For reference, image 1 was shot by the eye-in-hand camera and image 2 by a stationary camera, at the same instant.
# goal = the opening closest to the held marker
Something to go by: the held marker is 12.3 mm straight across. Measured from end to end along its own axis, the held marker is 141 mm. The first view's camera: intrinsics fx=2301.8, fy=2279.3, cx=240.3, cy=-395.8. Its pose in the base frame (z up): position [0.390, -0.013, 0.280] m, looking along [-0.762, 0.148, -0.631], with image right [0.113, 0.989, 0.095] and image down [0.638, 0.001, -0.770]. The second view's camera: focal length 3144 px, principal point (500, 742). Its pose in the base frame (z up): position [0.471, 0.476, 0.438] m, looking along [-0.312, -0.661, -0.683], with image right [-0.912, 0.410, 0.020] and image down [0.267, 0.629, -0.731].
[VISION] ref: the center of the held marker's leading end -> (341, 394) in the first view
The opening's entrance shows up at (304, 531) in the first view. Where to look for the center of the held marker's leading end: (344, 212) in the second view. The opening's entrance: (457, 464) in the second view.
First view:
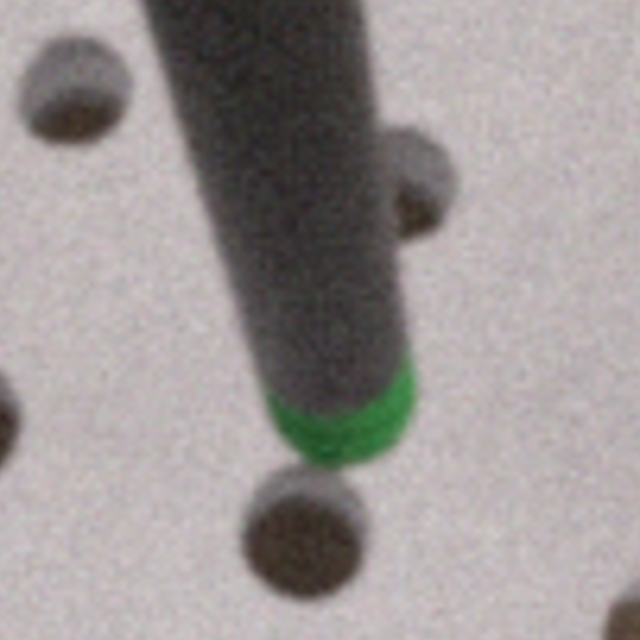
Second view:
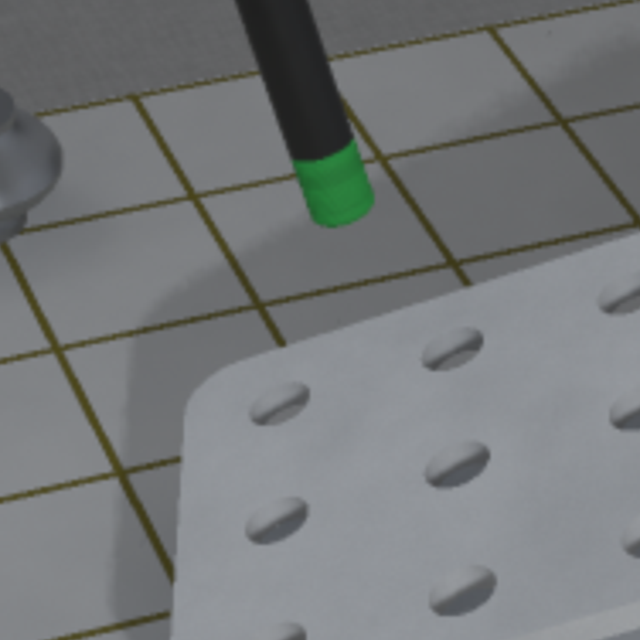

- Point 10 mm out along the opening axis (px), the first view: (306, 515)
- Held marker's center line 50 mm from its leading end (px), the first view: (286, 148)
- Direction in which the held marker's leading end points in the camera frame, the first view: [0.10, 0.59, 0.80]
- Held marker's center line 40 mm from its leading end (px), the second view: (276, 15)
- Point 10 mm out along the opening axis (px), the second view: (439, 426)
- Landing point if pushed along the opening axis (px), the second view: (465, 467)
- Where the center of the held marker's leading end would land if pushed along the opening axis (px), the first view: (323, 520)
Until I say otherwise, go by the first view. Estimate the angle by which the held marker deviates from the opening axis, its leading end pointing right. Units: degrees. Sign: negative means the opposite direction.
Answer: 6
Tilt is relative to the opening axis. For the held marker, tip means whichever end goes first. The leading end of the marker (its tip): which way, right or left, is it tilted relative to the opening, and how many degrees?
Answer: Right, 6°
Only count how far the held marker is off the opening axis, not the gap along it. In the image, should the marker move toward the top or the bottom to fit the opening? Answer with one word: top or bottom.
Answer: bottom
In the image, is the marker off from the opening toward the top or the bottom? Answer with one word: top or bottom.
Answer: top
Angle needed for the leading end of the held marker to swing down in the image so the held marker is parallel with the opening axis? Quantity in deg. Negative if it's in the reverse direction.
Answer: -6
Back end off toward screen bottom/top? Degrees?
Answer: Toward screen top, 6°
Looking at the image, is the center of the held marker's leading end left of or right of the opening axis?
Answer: Right
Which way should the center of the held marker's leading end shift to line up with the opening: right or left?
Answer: Left
